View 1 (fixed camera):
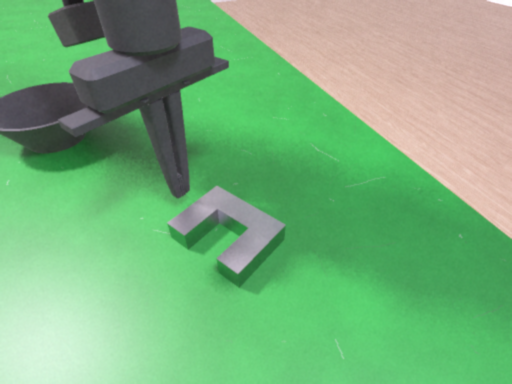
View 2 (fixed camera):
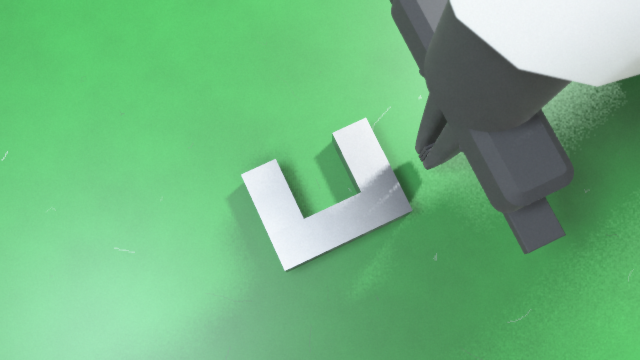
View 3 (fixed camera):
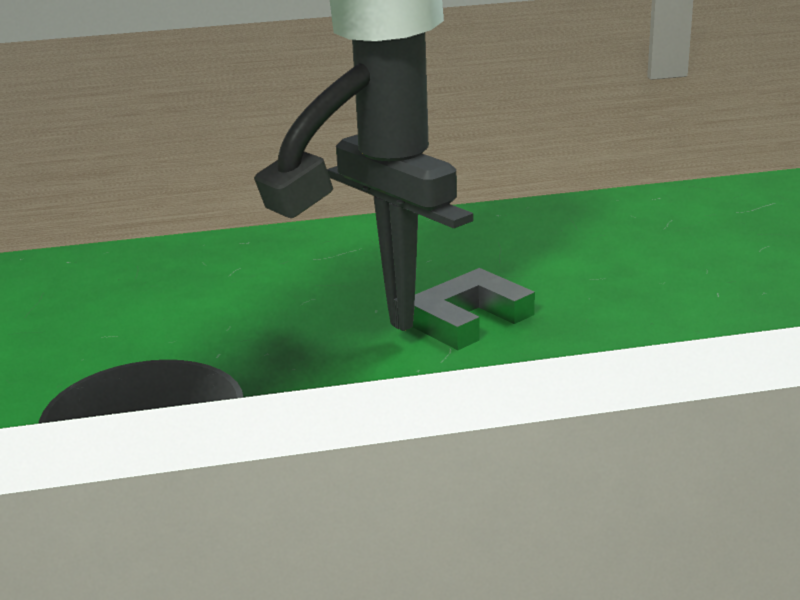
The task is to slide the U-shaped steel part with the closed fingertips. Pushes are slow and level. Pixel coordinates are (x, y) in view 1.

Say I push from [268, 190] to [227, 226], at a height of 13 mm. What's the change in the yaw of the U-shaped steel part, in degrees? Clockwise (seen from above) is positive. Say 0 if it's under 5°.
0
